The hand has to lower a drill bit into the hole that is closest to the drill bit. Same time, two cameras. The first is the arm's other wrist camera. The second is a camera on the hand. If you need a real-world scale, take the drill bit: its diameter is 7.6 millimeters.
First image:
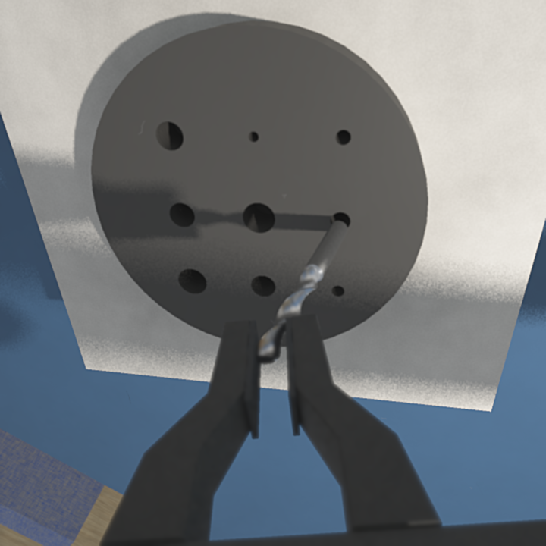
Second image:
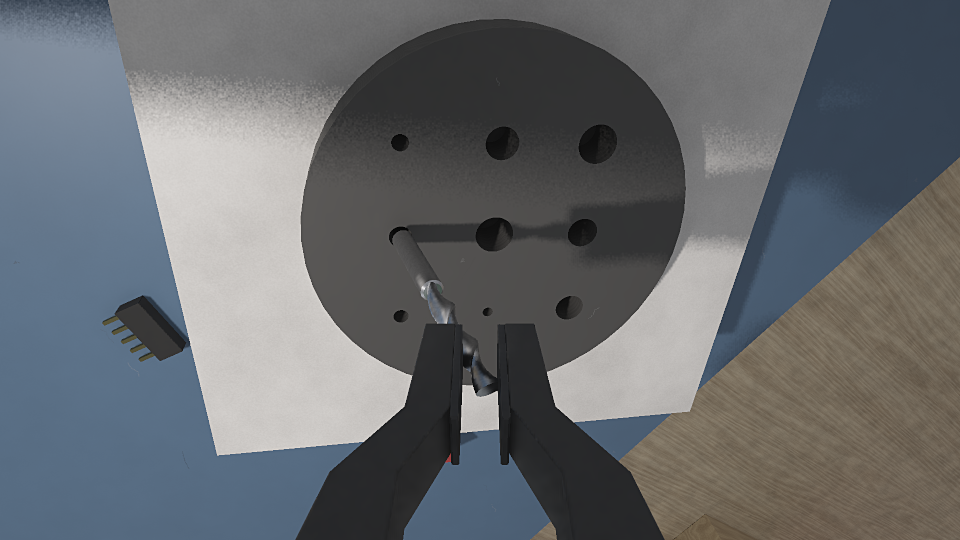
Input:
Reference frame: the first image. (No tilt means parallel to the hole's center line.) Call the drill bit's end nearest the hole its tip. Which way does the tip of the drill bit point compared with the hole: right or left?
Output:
Right

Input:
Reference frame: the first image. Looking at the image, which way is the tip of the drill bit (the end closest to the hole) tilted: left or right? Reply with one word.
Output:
right

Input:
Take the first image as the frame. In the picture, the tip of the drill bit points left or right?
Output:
right

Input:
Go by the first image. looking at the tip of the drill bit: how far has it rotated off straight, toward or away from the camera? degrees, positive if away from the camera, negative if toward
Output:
-2°

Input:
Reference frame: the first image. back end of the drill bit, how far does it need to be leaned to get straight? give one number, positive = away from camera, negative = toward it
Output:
-2°

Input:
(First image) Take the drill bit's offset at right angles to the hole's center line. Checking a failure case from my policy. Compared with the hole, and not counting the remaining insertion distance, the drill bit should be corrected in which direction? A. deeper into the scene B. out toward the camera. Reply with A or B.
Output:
B
